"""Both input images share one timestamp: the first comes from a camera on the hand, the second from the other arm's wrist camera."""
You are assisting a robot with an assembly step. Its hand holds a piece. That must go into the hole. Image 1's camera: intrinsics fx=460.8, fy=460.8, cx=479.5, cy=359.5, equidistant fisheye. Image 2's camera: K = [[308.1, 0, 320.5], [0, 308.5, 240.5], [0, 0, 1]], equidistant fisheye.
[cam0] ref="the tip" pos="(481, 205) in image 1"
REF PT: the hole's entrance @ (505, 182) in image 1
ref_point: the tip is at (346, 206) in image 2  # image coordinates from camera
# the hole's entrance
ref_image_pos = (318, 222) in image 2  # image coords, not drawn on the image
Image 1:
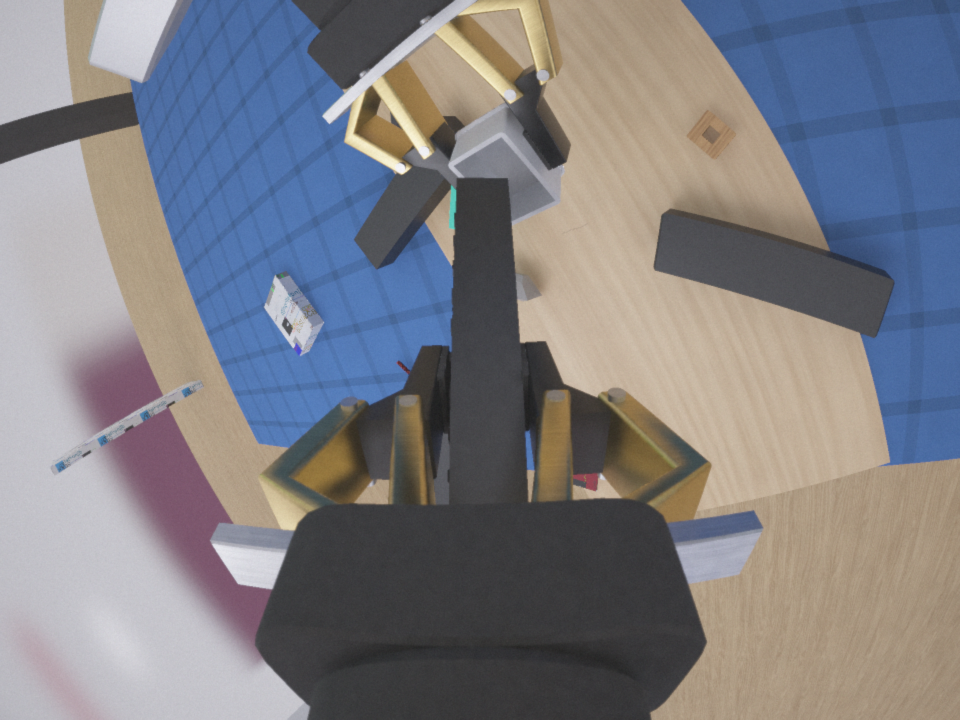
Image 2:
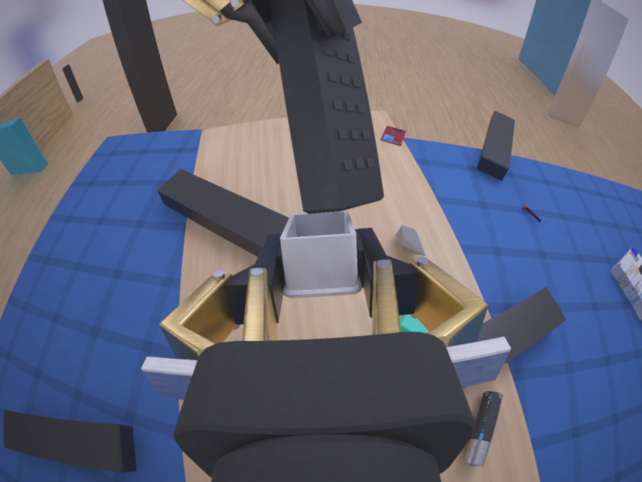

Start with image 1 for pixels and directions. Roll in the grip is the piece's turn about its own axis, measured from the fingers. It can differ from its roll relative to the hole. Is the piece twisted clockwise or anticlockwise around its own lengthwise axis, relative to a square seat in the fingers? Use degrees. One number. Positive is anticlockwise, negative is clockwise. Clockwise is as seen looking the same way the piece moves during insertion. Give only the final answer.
-4

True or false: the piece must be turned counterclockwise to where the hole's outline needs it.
True

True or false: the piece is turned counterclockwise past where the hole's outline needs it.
False

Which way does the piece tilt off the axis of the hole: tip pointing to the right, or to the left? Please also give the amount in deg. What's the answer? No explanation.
9° left

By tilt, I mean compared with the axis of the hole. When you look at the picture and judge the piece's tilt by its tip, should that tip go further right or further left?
The tip should go further right.

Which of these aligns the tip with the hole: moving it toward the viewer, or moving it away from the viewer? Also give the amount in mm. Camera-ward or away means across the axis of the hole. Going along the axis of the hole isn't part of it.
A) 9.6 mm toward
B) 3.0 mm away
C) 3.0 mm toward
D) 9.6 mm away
A

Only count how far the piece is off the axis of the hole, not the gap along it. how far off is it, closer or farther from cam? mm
farther, 9.6 mm

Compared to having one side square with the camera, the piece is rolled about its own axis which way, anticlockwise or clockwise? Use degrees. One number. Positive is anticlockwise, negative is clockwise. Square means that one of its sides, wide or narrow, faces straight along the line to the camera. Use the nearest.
-2

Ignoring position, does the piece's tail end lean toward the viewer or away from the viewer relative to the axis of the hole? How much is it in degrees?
1° away
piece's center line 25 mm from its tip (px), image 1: (482, 249)
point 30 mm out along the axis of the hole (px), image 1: (496, 231)
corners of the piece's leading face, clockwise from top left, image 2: (308, 213), (350, 203), (380, 200), (340, 211)
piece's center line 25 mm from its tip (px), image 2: (337, 149)
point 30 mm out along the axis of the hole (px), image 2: (313, 153)
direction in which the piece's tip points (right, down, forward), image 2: [0.16, 0.97, 0.18]
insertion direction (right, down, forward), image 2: [0.07, 0.95, 0.31]
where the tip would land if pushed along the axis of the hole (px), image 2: (346, 220)
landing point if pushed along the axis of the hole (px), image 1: (483, 196)

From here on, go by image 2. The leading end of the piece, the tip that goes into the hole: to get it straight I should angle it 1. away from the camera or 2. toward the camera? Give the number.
1

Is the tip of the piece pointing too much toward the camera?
Yes

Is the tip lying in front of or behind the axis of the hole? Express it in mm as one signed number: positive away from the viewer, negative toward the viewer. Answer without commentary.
+1.0

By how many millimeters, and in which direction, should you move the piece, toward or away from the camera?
1.0 mm toward the camera
